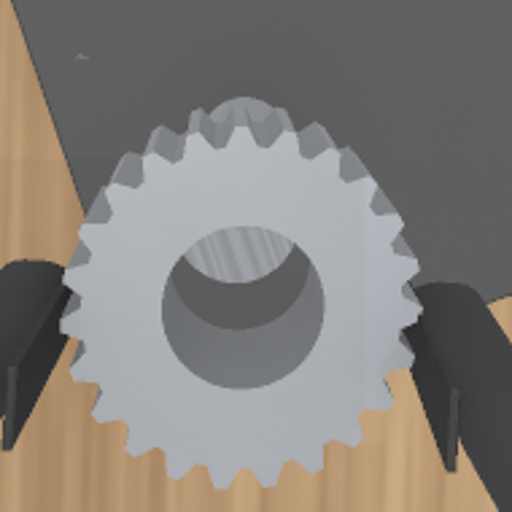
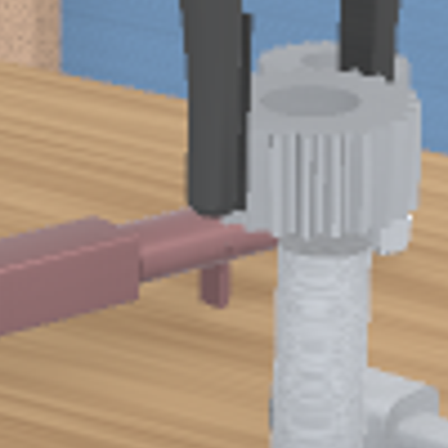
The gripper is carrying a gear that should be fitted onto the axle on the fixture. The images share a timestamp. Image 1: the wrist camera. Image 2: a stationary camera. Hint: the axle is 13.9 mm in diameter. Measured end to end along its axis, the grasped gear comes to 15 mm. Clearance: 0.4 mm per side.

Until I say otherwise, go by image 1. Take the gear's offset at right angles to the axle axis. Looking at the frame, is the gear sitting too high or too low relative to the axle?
Too low
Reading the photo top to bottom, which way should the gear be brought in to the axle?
Toward the top
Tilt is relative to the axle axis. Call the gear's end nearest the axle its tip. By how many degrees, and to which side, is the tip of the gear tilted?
2° to the left
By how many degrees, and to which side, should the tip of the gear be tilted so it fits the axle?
2° to the right
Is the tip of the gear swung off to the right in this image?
No.
